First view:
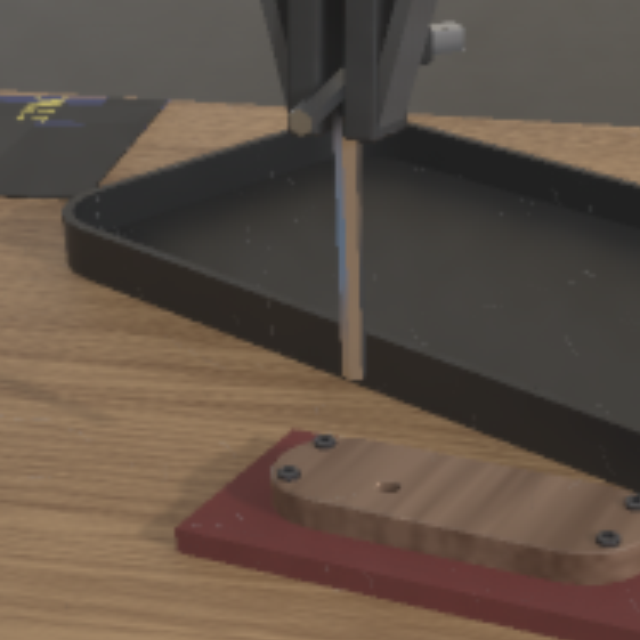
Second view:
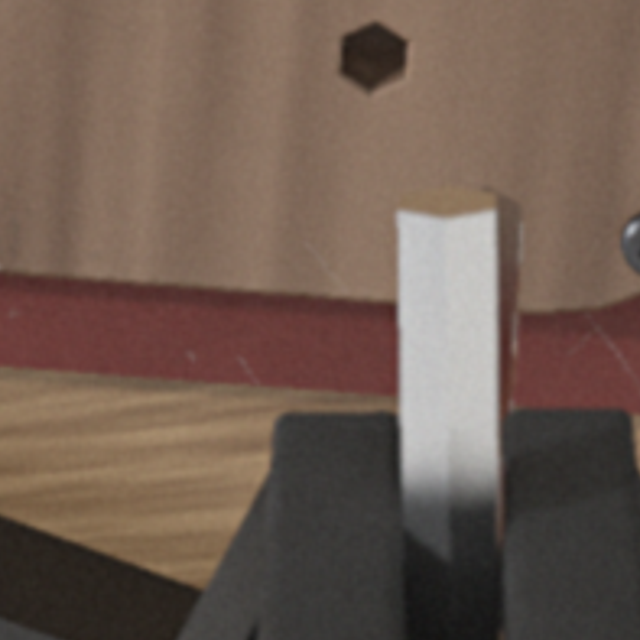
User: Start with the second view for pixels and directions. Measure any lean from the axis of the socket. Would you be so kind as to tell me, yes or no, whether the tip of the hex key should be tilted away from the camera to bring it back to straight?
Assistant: No
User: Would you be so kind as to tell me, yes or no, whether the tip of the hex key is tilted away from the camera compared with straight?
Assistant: Yes
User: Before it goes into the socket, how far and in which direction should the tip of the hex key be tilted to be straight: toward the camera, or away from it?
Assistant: 5° toward the camera
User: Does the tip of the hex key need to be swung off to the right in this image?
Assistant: No.
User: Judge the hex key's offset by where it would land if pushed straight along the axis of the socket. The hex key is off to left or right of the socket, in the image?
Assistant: Right
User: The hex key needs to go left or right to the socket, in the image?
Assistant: Left
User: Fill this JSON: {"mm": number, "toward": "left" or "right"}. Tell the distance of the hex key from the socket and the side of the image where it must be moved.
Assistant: {"mm": 6.3, "toward": "left"}
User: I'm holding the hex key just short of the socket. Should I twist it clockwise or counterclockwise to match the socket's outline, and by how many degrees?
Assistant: Clockwise, 6 degrees.
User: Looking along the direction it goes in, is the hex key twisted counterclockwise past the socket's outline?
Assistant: Yes.
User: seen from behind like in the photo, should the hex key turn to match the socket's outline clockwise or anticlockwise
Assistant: clockwise
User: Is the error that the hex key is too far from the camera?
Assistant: Yes
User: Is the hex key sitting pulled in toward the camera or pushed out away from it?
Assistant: Pushed out away from the camera, 2.1 mm.
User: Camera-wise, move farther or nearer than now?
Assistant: Nearer
